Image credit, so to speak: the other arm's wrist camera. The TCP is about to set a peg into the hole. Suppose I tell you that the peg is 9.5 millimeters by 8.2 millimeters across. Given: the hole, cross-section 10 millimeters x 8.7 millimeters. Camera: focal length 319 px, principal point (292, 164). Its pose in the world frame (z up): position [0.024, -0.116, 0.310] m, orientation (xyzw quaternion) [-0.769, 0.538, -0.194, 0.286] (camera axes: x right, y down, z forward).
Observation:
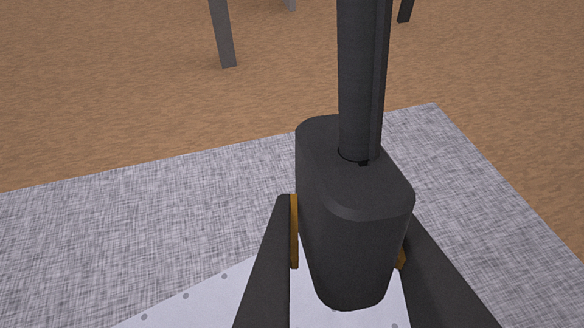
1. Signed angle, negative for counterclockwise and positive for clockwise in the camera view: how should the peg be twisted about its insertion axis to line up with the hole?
32°

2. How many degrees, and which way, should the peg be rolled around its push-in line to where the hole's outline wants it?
32° clockwise.

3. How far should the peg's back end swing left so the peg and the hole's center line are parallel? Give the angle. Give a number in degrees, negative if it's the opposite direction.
-5

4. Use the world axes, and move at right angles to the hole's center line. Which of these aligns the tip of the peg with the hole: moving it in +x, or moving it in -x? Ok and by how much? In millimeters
0.1 mm +x

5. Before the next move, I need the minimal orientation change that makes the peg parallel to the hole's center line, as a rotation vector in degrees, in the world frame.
[5, 3, -1]

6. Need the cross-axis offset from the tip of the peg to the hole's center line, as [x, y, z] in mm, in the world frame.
[0.1, 0.2, 0.0]

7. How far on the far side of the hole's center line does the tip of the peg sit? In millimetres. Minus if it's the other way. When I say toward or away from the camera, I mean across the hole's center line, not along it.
-0.1

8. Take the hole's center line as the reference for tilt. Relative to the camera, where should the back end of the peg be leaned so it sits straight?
Away from the camera

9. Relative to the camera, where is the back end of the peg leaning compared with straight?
Toward the camera
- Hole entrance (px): (356, 151)
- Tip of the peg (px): (357, 149)
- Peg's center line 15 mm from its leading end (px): (358, 90)
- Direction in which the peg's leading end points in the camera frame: [0.11, 0.76, 0.64]
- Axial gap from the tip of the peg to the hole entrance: 0.6 mm
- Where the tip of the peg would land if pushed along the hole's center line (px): (356, 151)
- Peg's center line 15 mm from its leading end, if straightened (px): (365, 89)
